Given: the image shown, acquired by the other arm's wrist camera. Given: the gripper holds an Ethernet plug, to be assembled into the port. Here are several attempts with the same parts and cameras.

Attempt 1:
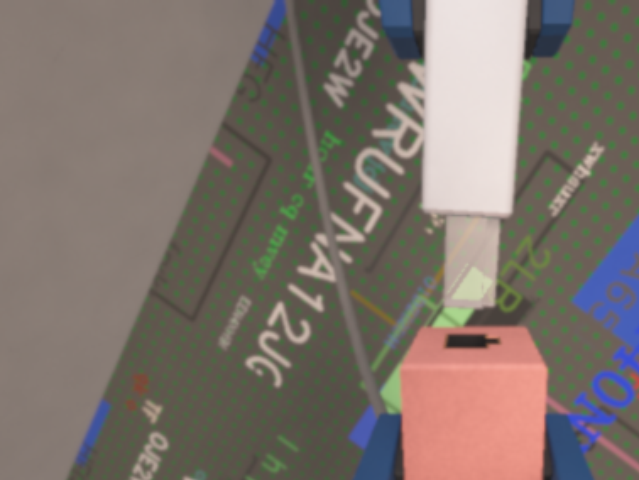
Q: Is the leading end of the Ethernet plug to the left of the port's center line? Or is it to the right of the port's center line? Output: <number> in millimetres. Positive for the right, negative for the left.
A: -0.5
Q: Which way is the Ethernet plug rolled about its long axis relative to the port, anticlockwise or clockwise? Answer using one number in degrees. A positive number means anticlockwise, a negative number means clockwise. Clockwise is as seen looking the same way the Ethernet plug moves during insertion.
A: 0
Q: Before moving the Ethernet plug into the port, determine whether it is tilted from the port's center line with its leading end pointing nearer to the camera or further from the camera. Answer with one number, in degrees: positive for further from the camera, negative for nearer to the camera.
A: 0

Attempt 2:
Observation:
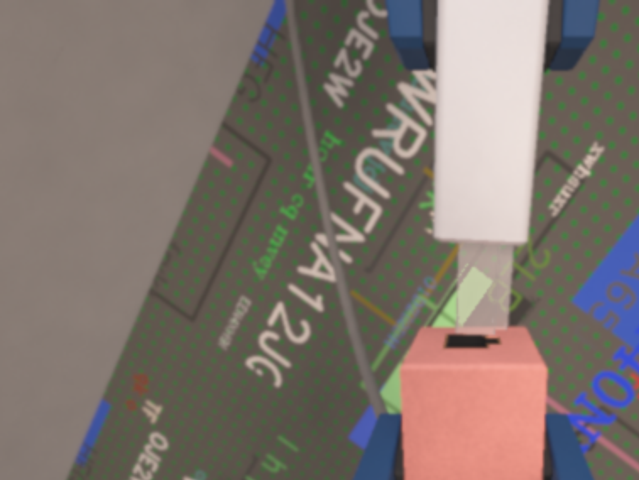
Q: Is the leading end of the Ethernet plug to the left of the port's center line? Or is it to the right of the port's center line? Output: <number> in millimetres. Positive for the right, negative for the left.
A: 1.6
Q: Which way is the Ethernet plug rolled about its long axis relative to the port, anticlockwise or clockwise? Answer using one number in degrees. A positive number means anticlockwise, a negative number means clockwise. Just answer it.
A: 0
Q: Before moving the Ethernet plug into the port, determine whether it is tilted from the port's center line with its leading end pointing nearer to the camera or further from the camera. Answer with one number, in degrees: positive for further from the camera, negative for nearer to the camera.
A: 5

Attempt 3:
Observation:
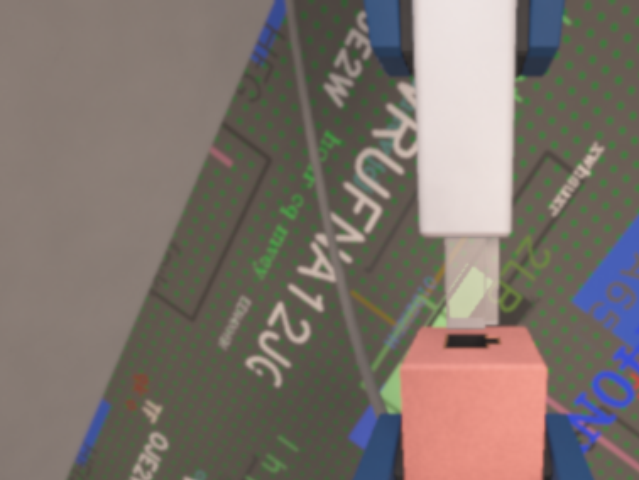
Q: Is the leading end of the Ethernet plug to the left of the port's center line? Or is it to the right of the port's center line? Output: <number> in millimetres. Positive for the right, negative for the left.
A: 0.0
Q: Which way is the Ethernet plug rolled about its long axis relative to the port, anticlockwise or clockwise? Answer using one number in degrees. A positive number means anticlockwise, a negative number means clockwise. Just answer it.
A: 0
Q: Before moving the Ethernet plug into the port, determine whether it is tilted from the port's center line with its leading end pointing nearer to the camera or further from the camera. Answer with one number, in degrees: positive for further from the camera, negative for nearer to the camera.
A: 0

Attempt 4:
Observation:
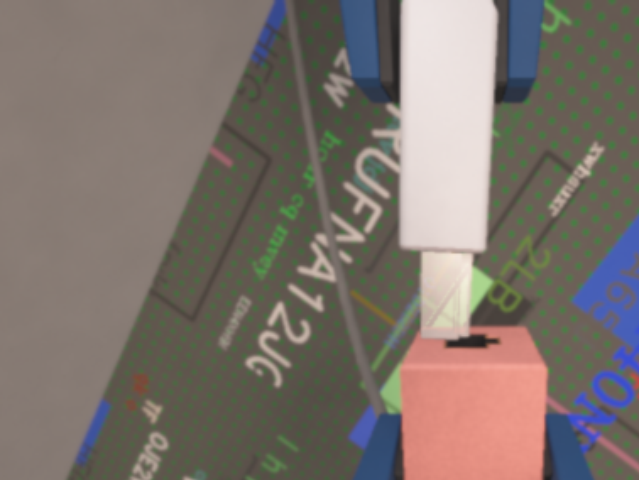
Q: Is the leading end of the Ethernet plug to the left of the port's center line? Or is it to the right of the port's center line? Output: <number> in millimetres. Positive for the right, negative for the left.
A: -5.2
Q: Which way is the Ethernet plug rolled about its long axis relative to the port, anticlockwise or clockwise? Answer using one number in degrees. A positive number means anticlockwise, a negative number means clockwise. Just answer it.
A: 7
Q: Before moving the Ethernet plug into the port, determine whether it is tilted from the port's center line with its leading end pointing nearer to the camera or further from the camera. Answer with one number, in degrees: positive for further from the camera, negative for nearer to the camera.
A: -3

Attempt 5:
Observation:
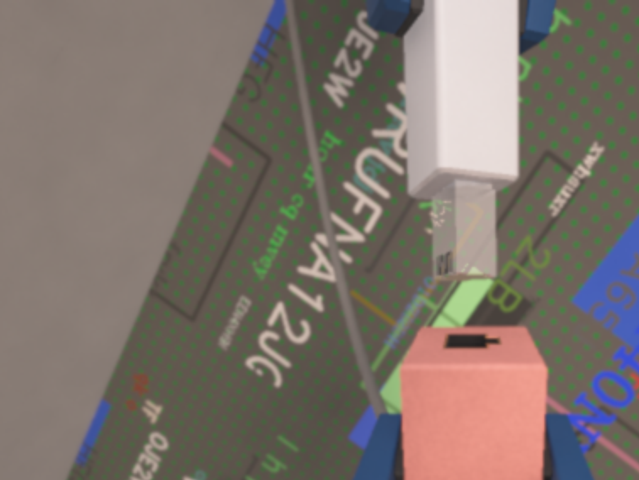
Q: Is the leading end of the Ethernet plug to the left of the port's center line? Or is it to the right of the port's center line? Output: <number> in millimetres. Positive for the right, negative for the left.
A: -0.8
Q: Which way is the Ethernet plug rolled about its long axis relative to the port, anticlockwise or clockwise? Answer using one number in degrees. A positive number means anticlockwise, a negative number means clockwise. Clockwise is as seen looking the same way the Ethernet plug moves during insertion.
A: 24
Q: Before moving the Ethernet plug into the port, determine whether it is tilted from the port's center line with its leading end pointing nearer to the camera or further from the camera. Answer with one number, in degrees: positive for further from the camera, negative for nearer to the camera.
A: -11

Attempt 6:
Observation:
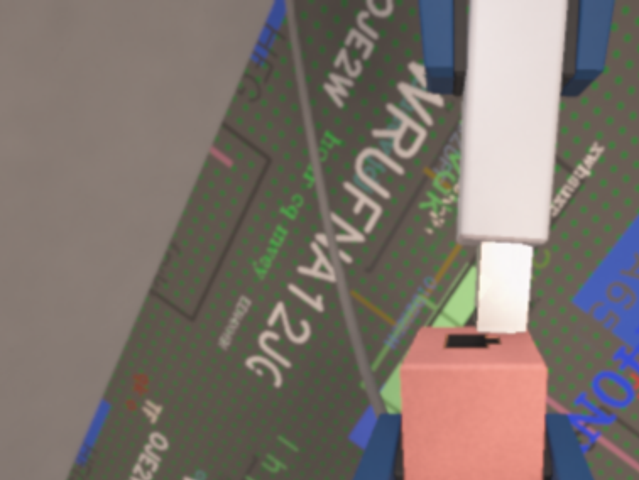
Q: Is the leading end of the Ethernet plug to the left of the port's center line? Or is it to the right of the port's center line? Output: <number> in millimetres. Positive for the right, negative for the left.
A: 4.8
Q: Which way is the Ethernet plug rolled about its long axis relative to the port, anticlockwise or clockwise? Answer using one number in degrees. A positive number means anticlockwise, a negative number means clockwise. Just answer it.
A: 4
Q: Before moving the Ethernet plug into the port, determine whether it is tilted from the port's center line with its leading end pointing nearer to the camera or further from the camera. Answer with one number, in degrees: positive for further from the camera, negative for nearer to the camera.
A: -6

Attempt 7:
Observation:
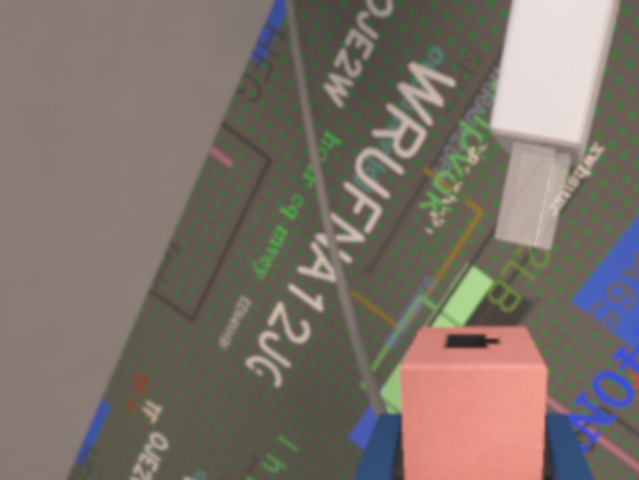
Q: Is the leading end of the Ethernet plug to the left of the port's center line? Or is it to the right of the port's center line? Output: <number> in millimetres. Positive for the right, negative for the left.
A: 9.0
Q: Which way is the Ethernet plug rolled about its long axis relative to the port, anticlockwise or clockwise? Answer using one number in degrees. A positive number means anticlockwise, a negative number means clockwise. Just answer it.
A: -12
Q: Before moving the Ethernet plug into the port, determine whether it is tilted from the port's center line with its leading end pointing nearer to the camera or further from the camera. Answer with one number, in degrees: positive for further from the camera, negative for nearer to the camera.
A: -1

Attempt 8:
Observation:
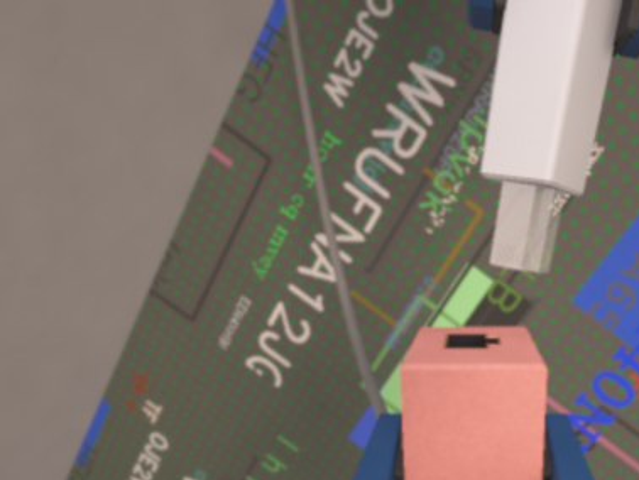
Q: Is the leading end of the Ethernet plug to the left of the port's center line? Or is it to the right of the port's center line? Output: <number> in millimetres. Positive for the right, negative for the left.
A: 9.6
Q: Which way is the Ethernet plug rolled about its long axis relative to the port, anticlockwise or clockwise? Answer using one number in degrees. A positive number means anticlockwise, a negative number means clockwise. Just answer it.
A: -30
